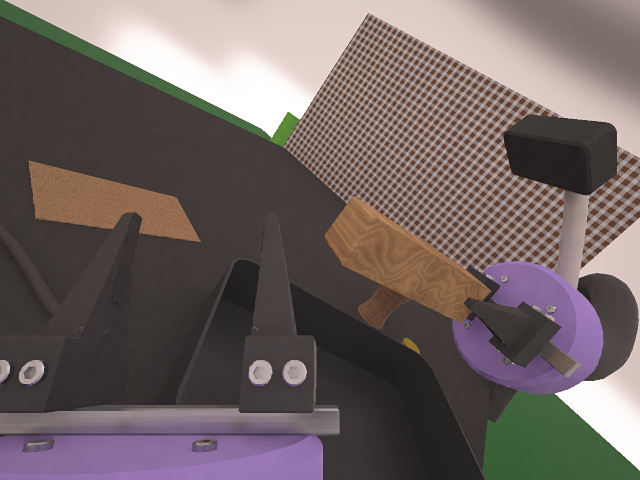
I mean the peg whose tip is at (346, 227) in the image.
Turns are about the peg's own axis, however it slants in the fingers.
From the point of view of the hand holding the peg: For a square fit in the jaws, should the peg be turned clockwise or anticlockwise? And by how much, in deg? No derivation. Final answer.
Clockwise, 4°
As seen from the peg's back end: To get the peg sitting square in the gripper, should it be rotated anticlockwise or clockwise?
Clockwise
